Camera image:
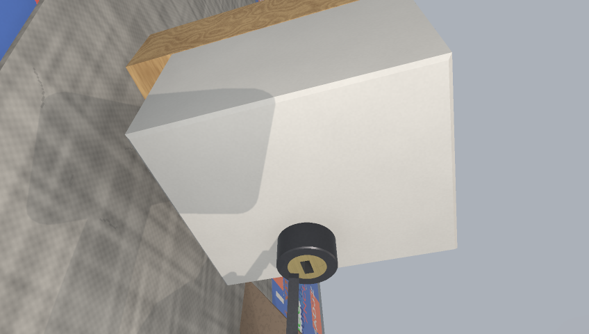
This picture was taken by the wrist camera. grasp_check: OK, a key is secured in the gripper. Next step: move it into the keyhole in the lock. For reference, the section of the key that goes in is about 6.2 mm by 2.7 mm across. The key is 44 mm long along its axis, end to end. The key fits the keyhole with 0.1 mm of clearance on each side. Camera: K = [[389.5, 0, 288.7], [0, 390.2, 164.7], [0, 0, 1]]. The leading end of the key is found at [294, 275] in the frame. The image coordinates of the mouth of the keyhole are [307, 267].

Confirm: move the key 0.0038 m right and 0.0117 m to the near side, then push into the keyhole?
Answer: Not yet. That move goes the wrong way. Twist the key 16 degrees counterclockwise, as seen from its tail end. Shift the key 0.0038 m right and 0.0117 m to the far side. Then guide it straight in.
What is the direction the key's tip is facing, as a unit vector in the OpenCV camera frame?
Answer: [0.04, -0.63, 0.77]
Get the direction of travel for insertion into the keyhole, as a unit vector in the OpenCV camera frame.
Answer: [0.01, -0.64, 0.77]
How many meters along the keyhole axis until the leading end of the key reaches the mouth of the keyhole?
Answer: 0.0110 m
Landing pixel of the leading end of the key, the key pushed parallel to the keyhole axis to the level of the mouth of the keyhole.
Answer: [294, 242]
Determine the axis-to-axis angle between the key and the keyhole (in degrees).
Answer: 1 degree
